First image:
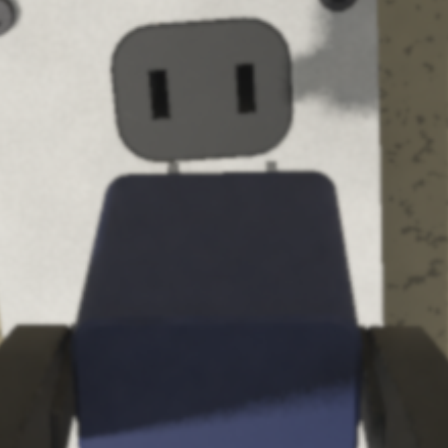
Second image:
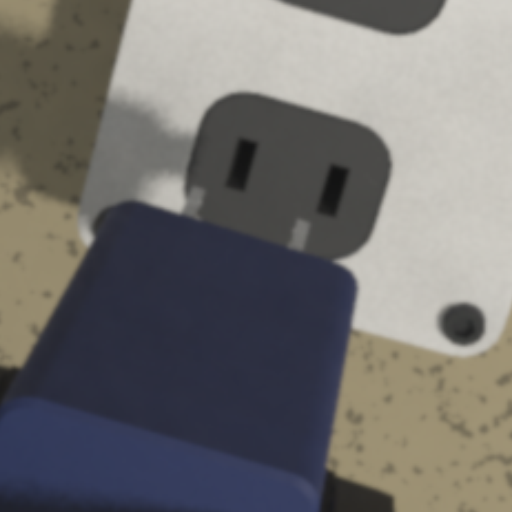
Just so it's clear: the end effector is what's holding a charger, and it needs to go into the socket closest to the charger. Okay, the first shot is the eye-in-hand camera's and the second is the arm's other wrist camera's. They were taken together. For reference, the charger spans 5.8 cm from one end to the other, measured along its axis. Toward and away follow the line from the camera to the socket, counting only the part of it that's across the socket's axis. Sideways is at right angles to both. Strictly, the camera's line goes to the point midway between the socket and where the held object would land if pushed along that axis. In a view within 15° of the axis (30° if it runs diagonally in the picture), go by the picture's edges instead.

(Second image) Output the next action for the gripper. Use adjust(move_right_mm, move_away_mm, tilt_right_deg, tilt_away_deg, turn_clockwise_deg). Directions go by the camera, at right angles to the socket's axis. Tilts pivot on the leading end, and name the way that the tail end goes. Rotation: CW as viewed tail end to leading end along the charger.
adjust(2.9, 4.4, -1, 0, -3)
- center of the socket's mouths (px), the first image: (202, 91)
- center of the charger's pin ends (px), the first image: (222, 183)
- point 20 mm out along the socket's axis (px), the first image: (201, 135)
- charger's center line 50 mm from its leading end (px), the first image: (217, 359)
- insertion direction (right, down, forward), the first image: [0.03, -0.44, 0.90]
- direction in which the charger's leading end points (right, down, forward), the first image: [0.05, -0.44, 0.90]
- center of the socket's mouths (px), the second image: (287, 177)
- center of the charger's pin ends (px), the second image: (244, 226)
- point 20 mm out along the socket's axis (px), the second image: (264, 242)
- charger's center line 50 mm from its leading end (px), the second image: (157, 469)
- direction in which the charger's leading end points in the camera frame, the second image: [-0.03, -0.30, 0.95]
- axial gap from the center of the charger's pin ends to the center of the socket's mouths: 26.5 mm
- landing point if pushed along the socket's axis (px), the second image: (277, 142)
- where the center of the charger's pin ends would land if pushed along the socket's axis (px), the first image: (221, 120)
